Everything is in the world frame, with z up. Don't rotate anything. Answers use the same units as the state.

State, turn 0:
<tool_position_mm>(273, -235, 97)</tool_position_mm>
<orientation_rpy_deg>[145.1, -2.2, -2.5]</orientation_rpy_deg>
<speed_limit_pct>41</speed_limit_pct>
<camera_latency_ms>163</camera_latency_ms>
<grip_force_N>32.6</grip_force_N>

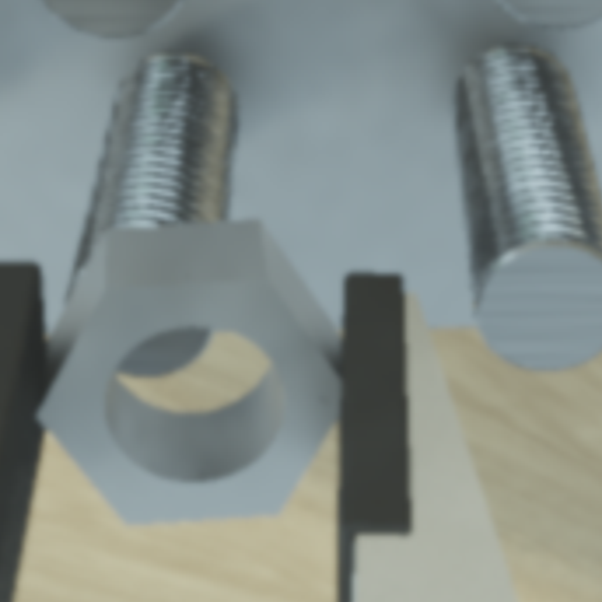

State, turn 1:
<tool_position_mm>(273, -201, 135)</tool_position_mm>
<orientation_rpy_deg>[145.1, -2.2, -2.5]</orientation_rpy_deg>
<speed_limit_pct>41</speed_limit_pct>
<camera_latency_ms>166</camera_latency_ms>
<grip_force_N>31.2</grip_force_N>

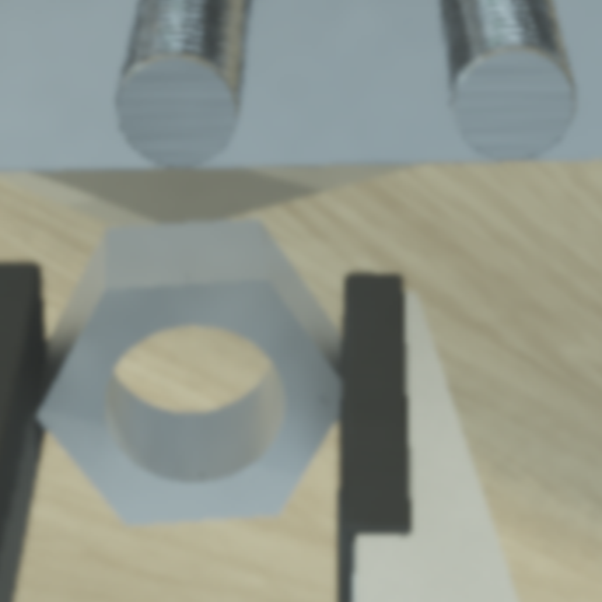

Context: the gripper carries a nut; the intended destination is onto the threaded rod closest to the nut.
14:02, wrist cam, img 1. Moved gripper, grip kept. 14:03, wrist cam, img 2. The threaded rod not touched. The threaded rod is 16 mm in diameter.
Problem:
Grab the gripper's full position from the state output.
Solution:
(273, -201, 135)

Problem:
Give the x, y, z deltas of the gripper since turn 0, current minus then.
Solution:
(0, 34, 38)
